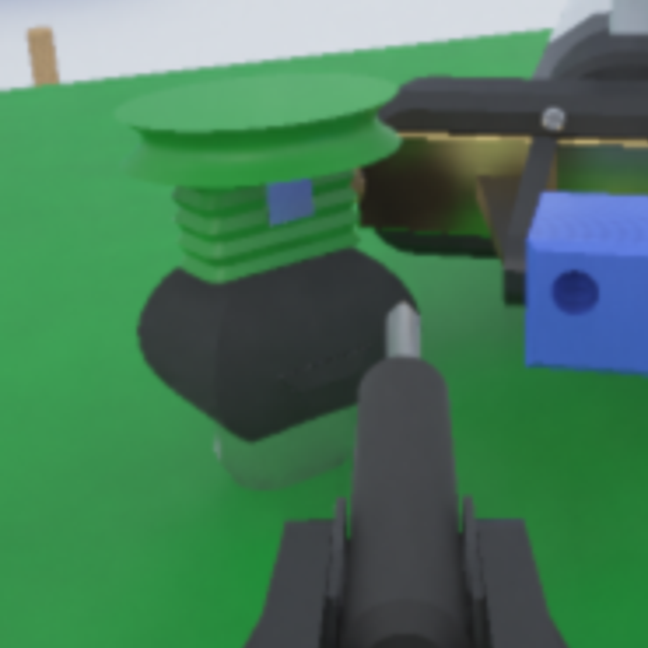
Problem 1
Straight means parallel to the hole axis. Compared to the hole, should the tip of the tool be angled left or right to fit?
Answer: Right.
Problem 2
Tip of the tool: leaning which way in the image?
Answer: Left
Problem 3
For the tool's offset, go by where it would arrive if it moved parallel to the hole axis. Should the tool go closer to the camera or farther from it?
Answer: Closer
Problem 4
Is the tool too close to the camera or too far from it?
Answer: Too far
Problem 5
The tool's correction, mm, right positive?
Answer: 25 mm
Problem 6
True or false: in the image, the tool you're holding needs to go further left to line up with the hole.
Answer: False
